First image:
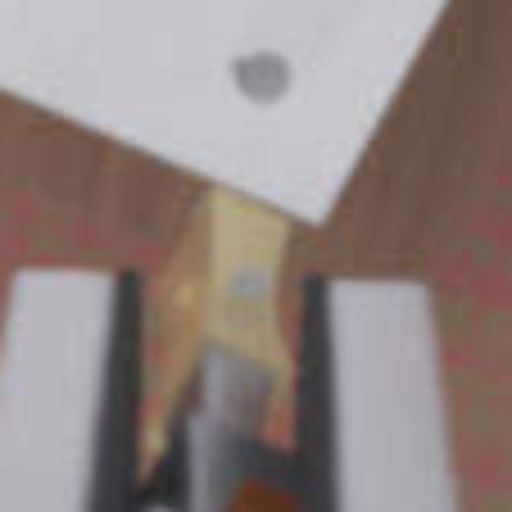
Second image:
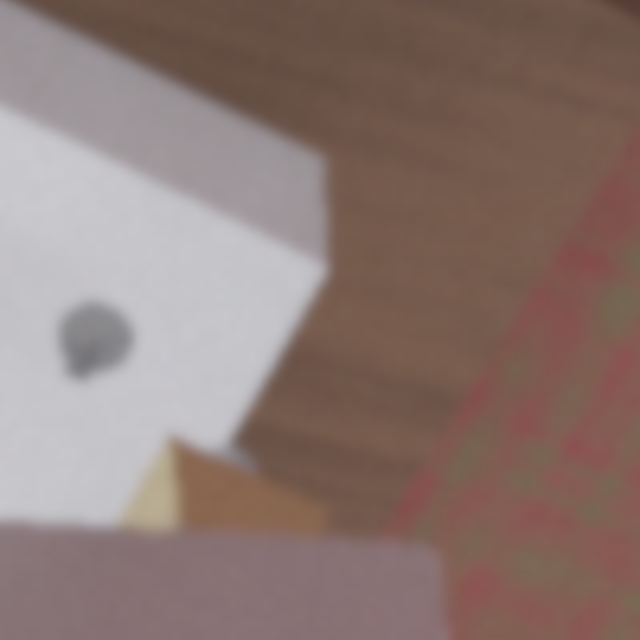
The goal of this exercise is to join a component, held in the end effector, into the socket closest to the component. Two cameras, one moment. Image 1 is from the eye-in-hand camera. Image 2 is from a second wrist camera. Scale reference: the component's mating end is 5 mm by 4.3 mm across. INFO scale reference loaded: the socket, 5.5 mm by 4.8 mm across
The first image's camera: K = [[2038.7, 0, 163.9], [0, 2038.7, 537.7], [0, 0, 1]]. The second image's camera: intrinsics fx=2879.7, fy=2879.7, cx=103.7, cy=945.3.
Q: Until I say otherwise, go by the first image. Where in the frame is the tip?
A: (223, 224)
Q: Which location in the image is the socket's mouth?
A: (264, 77)
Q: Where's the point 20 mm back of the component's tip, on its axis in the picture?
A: (219, 349)
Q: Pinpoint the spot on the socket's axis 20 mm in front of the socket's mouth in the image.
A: (264, 184)
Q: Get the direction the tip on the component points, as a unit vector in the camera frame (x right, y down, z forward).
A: [0.04, -0.59, 0.80]
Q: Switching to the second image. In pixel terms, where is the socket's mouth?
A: (95, 338)
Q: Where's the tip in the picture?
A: (221, 477)
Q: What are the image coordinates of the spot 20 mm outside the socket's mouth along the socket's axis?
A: (78, 491)
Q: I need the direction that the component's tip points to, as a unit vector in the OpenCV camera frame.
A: [0.05, -0.60, 0.80]
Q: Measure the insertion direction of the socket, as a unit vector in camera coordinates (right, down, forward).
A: [0.05, -0.60, 0.80]
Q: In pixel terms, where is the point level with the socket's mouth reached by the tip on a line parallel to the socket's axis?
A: (223, 391)
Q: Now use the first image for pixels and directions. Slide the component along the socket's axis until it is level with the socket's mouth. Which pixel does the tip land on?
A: (225, 163)
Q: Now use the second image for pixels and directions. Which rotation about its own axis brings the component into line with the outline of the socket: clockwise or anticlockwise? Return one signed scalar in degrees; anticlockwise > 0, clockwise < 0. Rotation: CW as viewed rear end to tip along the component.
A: 1
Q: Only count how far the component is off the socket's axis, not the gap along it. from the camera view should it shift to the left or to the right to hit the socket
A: to the left
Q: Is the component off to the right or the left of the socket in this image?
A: The right
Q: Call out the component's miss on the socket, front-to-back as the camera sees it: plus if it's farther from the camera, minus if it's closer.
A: +3.0 mm
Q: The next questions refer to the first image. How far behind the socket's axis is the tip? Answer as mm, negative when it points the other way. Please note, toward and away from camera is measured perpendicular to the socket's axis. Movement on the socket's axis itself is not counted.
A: 8.0
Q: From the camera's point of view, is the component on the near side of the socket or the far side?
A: The far side.
